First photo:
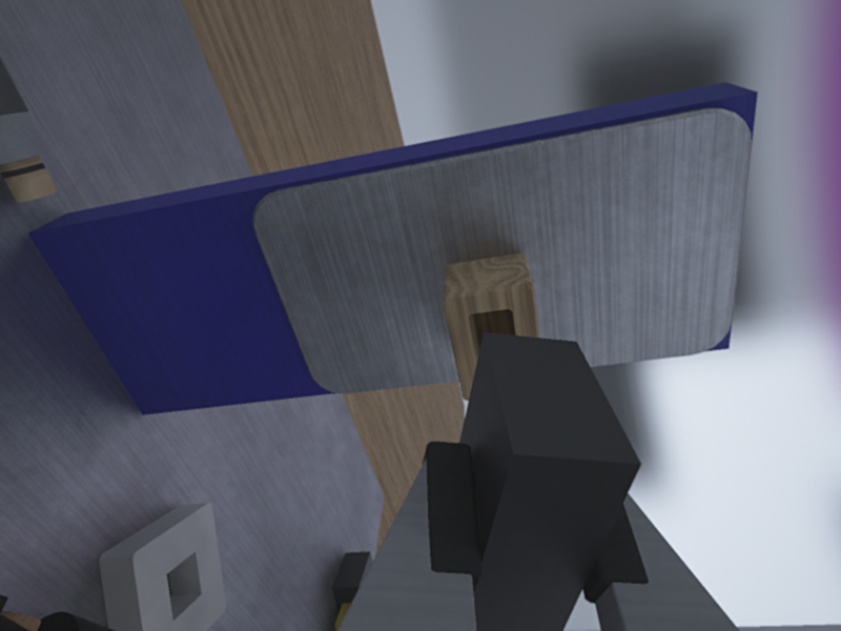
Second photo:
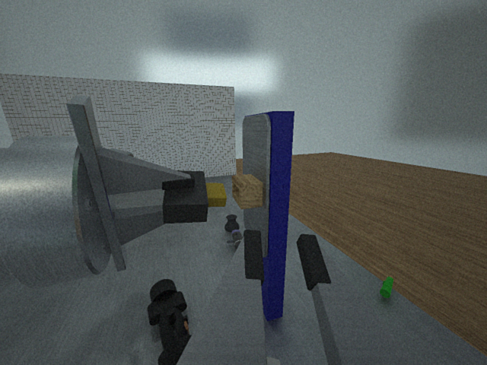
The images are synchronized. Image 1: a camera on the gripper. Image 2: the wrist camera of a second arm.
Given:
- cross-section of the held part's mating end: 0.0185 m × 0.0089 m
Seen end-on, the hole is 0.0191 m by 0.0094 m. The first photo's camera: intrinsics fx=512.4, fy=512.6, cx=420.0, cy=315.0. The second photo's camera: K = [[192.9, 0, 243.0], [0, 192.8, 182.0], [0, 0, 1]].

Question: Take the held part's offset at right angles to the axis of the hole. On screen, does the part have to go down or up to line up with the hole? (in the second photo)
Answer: Up
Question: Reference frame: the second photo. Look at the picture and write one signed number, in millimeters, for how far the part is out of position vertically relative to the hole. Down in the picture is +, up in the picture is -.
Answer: +1 mm
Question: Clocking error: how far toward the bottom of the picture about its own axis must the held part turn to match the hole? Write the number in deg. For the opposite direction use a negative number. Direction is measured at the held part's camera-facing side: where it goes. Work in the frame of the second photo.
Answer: -19.1
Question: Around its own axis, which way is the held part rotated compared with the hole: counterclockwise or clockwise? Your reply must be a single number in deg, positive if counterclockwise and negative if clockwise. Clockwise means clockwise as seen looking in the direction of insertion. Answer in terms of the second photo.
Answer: -19.1
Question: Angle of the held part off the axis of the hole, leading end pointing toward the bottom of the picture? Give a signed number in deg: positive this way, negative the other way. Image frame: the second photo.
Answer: 5.9
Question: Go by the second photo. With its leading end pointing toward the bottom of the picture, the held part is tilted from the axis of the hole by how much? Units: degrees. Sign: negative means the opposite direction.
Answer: 5.9
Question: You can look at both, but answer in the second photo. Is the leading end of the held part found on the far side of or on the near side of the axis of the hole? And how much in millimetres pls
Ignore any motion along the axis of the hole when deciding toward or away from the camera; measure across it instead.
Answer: Near side, 1 mm
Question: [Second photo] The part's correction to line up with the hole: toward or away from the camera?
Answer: Away
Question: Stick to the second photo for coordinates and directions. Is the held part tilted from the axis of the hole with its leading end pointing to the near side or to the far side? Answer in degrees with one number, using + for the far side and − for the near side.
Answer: 2.1
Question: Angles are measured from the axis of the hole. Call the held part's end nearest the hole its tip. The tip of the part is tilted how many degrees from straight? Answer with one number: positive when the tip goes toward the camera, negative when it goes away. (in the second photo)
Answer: -2.1°
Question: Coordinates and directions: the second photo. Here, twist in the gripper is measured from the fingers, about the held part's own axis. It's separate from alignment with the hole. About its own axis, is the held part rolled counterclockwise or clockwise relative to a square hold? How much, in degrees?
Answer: 0.0°
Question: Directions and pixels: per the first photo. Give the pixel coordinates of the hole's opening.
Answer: (495, 348)
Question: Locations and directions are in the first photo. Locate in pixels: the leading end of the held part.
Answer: (493, 381)
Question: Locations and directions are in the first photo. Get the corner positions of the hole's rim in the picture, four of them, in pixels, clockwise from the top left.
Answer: (467, 314), (512, 308), (522, 380), (480, 384)
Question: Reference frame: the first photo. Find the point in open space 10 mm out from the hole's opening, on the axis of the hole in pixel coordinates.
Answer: (497, 376)
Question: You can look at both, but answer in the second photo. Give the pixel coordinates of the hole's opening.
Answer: (236, 191)
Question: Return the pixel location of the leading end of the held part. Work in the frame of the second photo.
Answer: (224, 194)
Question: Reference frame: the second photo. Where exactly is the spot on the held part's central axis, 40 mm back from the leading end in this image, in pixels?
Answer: (167, 194)
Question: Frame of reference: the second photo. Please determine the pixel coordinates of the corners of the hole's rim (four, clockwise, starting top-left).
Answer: (233, 182), (239, 189), (239, 201), (233, 193)
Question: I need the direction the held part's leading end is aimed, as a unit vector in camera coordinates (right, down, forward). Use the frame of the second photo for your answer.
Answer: [0.96, 0.02, 0.29]
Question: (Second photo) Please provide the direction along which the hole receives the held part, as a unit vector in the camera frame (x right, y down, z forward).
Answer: [0.96, -0.09, 0.26]
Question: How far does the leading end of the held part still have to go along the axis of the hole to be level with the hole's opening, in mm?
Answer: 9 mm
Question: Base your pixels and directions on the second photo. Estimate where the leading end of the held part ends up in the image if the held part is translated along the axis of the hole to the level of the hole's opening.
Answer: (236, 193)
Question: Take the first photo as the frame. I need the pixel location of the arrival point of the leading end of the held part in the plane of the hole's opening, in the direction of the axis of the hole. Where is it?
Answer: (492, 354)
